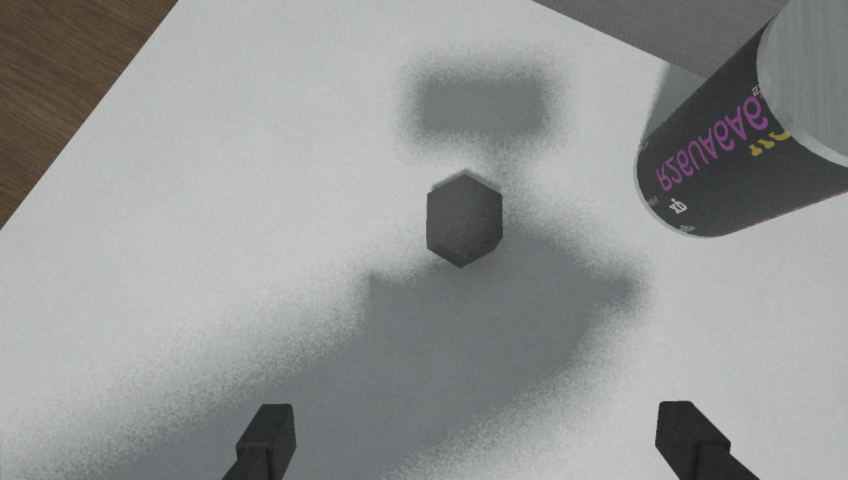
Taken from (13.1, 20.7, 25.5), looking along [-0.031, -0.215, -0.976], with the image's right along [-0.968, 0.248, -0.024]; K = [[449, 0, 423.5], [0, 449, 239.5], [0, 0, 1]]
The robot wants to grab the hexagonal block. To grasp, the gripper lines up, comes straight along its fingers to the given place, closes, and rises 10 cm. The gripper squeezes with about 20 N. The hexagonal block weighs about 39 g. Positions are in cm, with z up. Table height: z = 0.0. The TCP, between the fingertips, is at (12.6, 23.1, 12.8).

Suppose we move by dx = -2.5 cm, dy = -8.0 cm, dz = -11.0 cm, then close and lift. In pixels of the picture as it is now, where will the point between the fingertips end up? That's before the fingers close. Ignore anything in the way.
(461, 223)

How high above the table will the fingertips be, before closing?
1.8 cm

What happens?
It's held firmly, and lifts cleanly.
